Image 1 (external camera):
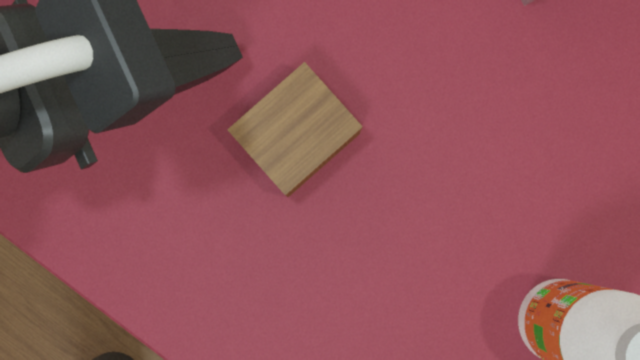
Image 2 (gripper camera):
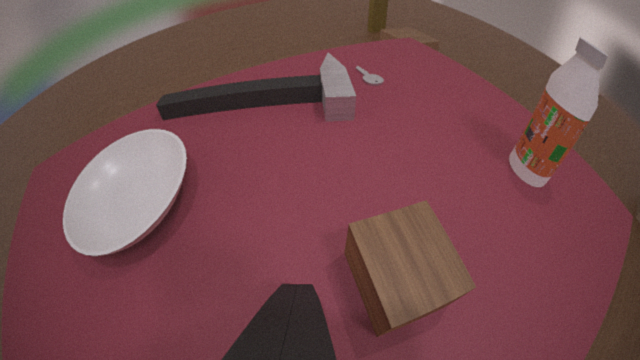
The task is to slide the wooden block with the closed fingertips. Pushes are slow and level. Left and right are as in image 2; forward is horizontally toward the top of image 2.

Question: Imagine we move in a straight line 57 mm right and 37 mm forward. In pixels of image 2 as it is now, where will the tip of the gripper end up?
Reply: [394, 234]

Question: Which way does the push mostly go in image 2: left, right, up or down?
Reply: right

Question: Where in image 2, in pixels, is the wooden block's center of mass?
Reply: [403, 270]

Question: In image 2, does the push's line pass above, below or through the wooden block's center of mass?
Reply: Above it

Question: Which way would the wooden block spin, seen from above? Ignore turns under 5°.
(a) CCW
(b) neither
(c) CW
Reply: c

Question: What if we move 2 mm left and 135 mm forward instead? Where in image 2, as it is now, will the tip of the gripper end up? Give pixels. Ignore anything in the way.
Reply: [304, 131]
